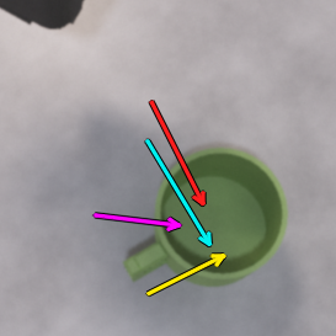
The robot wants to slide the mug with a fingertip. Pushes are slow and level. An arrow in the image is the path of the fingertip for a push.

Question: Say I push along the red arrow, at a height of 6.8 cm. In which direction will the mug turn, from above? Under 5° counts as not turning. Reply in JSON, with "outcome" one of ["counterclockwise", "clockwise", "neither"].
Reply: {"outcome": "neither"}

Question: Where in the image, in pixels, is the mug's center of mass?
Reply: (208, 227)

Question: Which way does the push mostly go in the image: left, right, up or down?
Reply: down

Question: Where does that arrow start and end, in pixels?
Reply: From (151, 102) to (203, 203)
